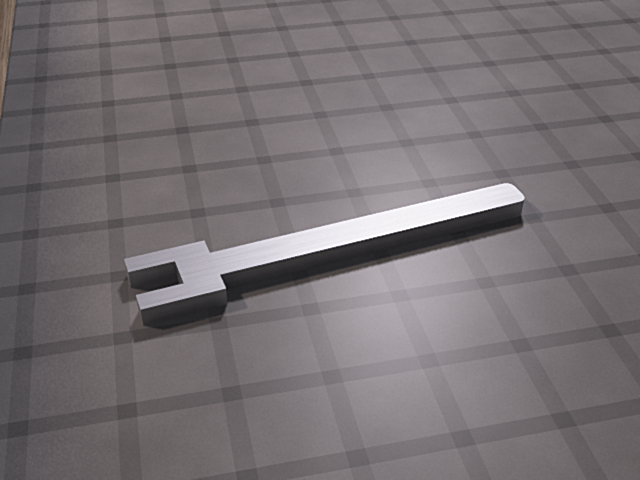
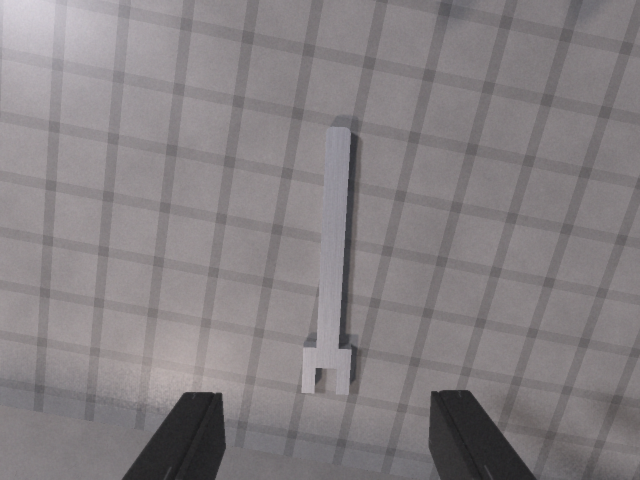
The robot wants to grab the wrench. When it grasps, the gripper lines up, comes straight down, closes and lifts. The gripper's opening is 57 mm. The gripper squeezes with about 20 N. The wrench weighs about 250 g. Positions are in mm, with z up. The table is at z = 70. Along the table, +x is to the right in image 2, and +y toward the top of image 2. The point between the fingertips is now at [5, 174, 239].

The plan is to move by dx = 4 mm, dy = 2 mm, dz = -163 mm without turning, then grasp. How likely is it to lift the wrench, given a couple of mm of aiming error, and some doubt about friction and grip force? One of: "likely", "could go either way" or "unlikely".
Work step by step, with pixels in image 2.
Open fingertips: [290, 262] and [371, 261]
Their height above the table: 5 mm
Way in: clear.
The fingers overlap it by 4 mm from their tips.
Width at the pads: 16 mm
Once gripped, the pads press on it head-on.
Weight: about 250 g
Center of mass: [330, 280], 13 mm horizontally from the middle of where it's gripped
The pads can hold that.
Answer: likely
